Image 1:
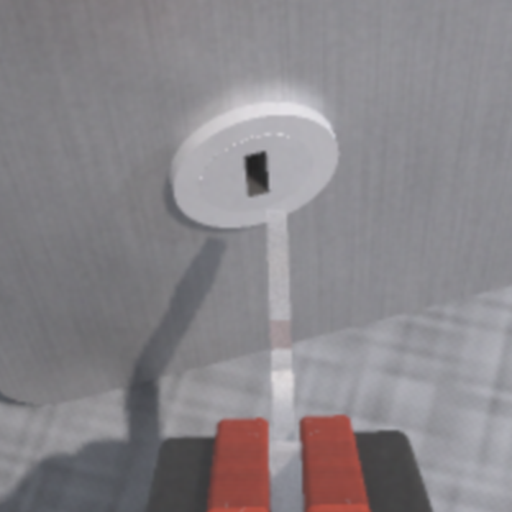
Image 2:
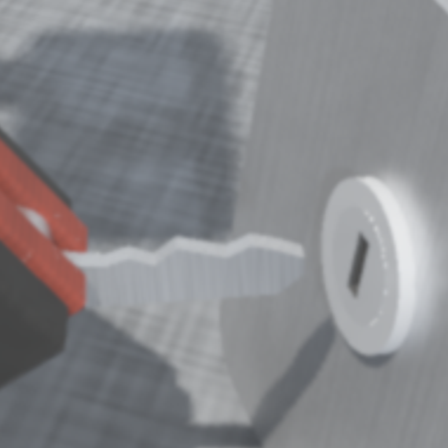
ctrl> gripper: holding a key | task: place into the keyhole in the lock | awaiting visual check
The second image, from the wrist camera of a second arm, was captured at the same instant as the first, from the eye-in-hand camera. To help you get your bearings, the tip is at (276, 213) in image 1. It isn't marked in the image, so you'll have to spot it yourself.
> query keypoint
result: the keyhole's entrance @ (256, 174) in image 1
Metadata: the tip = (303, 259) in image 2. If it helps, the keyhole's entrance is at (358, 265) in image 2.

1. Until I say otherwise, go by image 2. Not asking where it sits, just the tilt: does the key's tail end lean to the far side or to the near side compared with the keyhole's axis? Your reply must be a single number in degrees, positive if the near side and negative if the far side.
-18
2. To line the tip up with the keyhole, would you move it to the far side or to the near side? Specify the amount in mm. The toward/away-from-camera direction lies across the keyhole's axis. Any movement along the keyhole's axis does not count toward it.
1.5 mm to the far side
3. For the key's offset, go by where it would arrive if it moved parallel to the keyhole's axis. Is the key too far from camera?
No
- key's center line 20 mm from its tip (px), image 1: (282, 385)
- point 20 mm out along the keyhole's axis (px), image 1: (304, 317)
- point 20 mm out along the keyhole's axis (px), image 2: (190, 277)
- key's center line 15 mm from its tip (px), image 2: (168, 269)
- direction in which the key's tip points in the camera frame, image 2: [0.99, -0.09, -0.07]
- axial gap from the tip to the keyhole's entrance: 7.2 mm
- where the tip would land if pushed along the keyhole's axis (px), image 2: (362, 255)
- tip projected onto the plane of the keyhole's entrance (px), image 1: (259, 163)
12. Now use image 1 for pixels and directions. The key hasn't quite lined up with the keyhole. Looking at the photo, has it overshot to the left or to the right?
It has overshot to the right.
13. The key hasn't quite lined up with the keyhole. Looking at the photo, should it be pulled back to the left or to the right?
It should be pulled back to the left.
